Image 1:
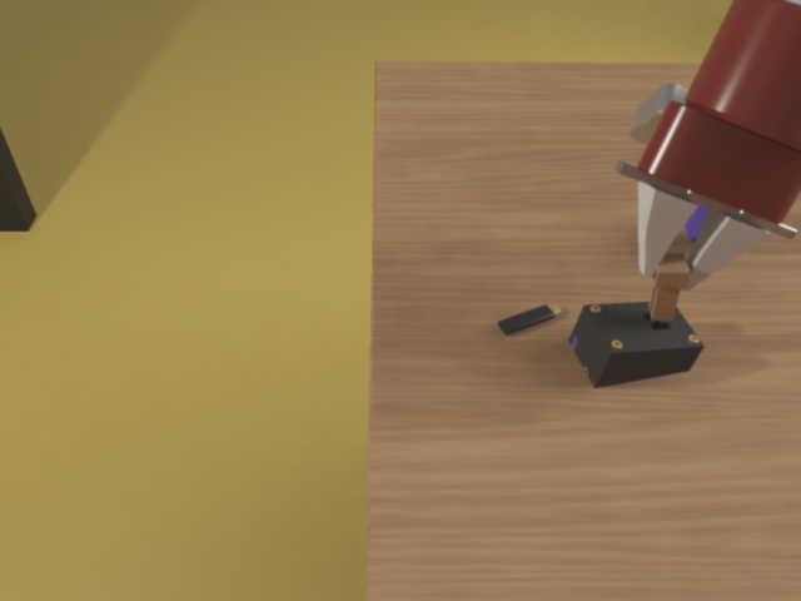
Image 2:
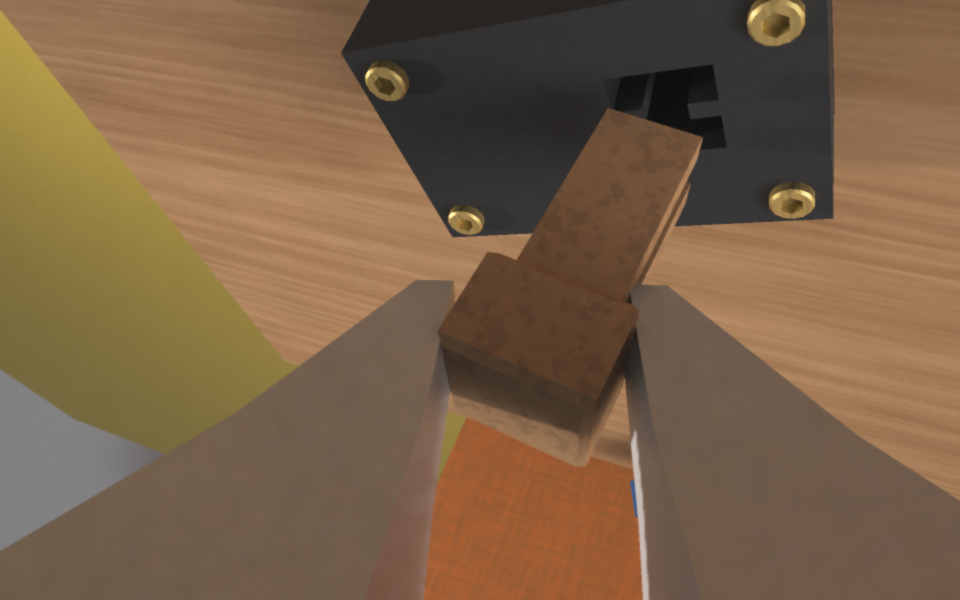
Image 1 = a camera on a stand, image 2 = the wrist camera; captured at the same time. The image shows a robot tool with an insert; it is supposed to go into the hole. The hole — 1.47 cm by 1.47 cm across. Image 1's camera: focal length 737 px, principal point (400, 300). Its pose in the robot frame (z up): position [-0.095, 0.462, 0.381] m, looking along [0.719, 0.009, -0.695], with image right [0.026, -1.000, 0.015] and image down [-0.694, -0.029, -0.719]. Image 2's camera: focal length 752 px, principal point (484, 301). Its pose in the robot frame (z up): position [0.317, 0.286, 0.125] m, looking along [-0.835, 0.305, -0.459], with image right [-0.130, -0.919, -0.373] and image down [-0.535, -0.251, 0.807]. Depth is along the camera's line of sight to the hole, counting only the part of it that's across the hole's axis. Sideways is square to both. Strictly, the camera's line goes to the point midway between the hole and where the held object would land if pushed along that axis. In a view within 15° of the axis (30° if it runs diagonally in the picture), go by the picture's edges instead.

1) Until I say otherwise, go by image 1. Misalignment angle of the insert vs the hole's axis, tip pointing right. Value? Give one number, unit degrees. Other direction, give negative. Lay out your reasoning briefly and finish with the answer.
Tip at (660, 314)
30 mm back along its center line: (668, 278)
If it were straight, that would be at (679, 278)
The difference has a component of 10.3 px left
At about 1.73 px/mm, that's 10.3 / 1.73 = 6.0 mm
Its rear end leans asin(6.0 / 30) = 12° that way, so its tip points right
Final answer: +12
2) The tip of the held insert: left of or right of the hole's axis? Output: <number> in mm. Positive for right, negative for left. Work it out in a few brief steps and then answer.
Tip at (660, 314), hole at (657, 321)
Gap along the axis ≈ 7.0 mm
Pushed straight in, it lands at (656, 322)
Its miss has a component of 0.9 px left
Scale that way ≈ 1.64 px/mm
Offset = 0.9 / 1.64 = 0.5 mm
Final answer: -0.5
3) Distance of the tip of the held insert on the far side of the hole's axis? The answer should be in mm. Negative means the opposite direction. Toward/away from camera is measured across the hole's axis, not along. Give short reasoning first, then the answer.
Image 1: tip at (660, 314), hole at (657, 321)
Image 2: tip at (649, 154), hole at (666, 114)
Let g be the gap along the axis, d the offset away from image 1's camera, and s the offset to the right in image 1
s ≈ -0.5 mm
In image 1 it looks 4.7 mm out along the axis: 0.8 g + 0.6 d = 4.7
In image 2 it looks 5.5 mm out along the axis: 0.67 g - 0.66 d + 0.34 s = 5.5
Solving: g = 7.0 mm, d = -1.5 mm
Final answer: -1.5
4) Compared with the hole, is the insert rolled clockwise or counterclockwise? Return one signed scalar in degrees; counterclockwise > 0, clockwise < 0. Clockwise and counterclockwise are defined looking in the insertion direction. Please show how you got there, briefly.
Across its tip, its midline runs from (651, 314) to (670, 314)
Matched to the hole, that would run from (652, 316) to (669, 312)
So it's rolled about 19° clockwise
Final answer: -19
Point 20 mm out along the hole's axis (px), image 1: (670, 298)
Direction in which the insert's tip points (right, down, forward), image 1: [0.08, 0.75, 0.66]
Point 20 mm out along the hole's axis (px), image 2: (646, 222)
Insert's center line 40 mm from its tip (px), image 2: (521, 391)
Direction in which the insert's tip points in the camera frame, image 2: [0.46, -0.76, 0.46]
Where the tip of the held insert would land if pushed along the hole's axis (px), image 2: (656, 119)
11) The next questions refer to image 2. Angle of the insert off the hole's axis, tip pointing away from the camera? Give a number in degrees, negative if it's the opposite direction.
-1
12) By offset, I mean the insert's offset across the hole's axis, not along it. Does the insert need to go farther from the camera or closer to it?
Closer to the camera, by 1.2 mm.
